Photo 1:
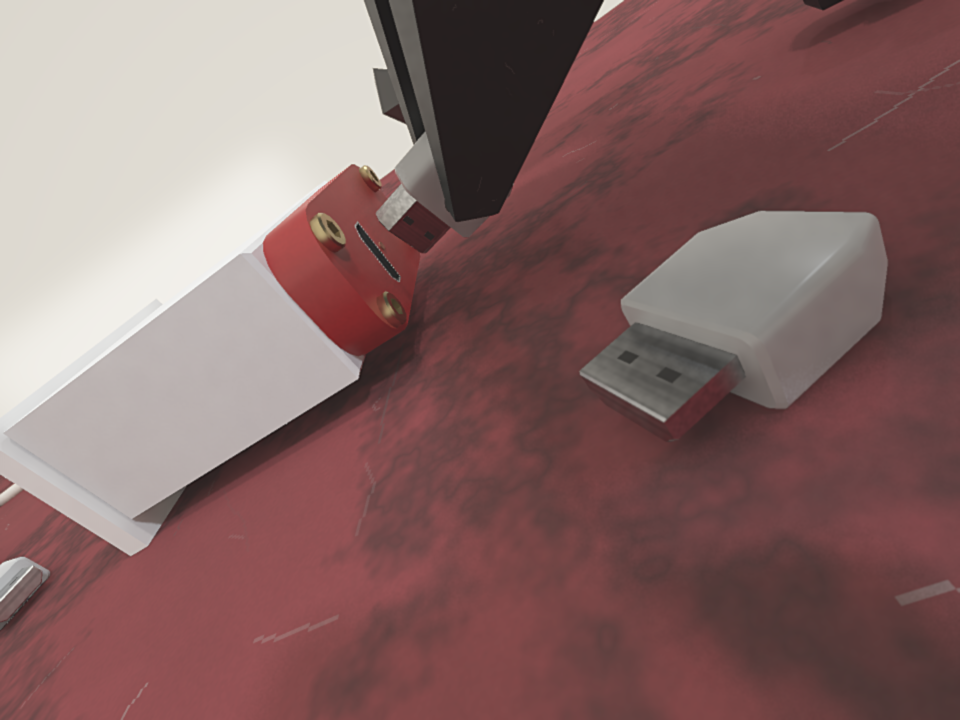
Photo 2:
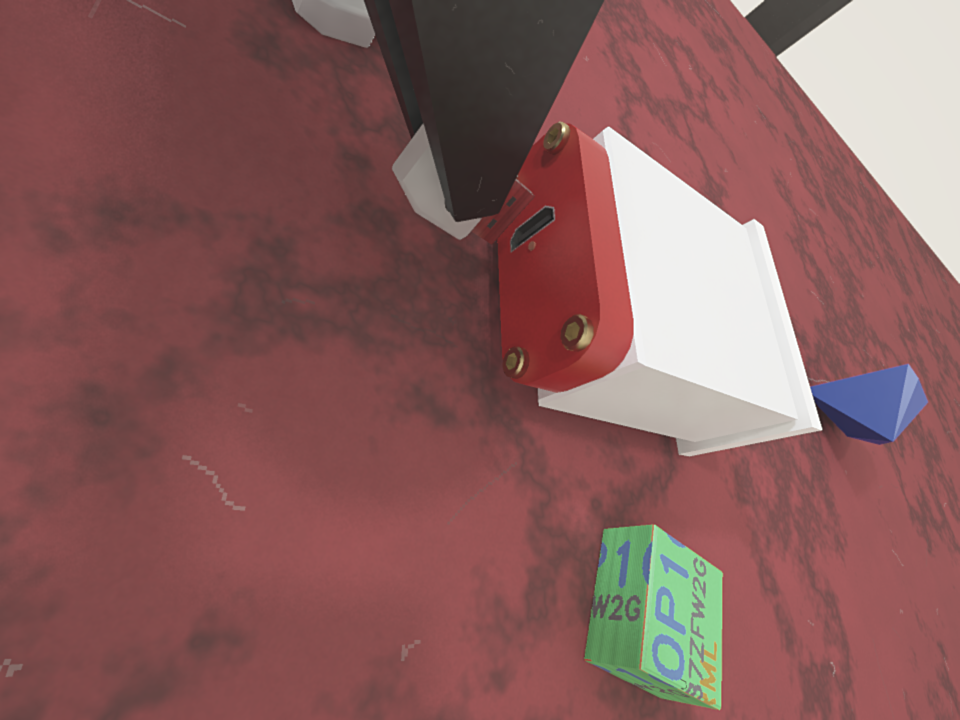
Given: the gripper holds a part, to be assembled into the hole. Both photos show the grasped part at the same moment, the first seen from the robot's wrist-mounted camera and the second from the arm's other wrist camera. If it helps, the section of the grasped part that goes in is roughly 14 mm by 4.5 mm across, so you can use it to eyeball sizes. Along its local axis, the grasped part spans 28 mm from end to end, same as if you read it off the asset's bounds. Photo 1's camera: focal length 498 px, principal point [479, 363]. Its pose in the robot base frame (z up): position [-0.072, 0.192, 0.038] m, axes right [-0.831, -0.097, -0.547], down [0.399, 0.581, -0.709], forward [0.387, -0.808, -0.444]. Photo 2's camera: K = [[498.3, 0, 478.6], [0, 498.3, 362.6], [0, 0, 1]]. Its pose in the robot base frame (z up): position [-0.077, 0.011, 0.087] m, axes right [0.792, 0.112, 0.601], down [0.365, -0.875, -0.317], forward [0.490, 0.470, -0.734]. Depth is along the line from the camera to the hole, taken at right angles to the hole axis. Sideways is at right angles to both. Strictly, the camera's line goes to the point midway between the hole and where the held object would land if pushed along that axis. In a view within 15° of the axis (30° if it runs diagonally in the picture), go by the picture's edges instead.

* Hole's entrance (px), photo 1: [378, 254]
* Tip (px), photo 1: [402, 237]
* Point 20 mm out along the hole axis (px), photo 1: [454, 200]
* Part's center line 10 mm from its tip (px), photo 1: [434, 202]
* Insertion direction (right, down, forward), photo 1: [-0.84, 0.49, 0.25]
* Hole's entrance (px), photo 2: [531, 227]
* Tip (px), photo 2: [509, 216]
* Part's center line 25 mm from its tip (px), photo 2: [427, 154]
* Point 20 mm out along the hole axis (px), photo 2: [460, 191]
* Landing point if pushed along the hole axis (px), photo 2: [531, 227]
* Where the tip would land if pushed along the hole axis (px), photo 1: [378, 254]

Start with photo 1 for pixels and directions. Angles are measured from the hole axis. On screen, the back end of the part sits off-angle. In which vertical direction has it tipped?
Up

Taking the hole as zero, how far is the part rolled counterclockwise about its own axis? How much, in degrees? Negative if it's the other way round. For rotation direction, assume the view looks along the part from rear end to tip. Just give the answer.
27

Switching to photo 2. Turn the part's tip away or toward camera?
toward

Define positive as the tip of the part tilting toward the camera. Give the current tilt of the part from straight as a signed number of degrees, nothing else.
-9
